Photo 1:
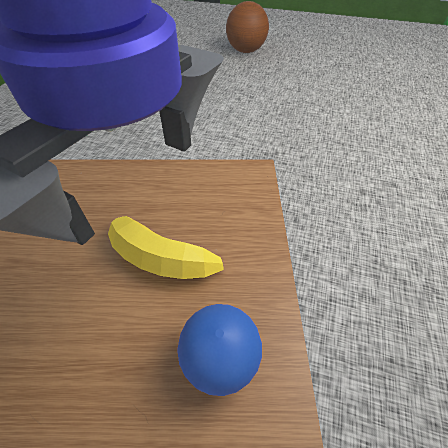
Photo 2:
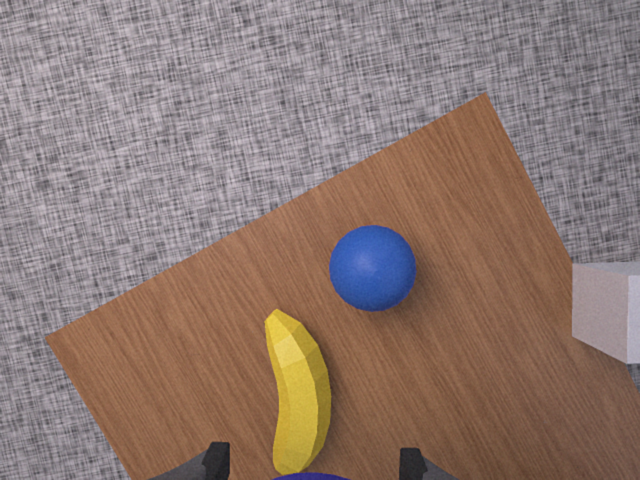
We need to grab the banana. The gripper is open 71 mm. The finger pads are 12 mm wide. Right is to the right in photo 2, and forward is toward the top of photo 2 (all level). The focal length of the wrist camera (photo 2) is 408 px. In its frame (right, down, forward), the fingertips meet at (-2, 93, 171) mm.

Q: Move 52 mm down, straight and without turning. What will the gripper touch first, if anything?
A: Nothing

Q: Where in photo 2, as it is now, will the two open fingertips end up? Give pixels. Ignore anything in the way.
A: (251, 400) and (381, 404)

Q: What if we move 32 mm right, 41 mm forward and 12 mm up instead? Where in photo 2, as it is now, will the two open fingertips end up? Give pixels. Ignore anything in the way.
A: (303, 375) and (489, 381)

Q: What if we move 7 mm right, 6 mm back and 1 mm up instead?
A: (246, 474) and (415, 479)

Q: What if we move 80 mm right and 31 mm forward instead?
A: (421, 387) and (593, 392)

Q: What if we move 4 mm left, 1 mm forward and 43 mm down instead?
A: (241, 407) and (376, 411)

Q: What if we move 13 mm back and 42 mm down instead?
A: (248, 434) and (383, 438)

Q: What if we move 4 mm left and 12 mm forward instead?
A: (220, 430) and (390, 435)

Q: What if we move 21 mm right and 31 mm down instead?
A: (286, 421) and (430, 425)
